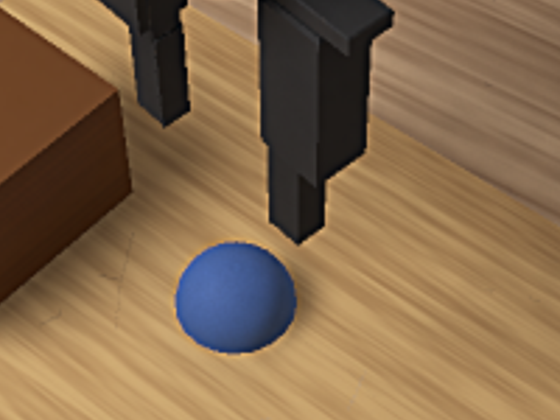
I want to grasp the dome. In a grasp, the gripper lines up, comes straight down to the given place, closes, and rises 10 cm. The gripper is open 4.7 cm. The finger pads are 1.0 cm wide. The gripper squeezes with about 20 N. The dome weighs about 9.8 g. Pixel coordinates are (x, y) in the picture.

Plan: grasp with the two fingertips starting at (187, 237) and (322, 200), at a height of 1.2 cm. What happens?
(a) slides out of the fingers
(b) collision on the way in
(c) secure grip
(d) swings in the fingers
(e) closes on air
e
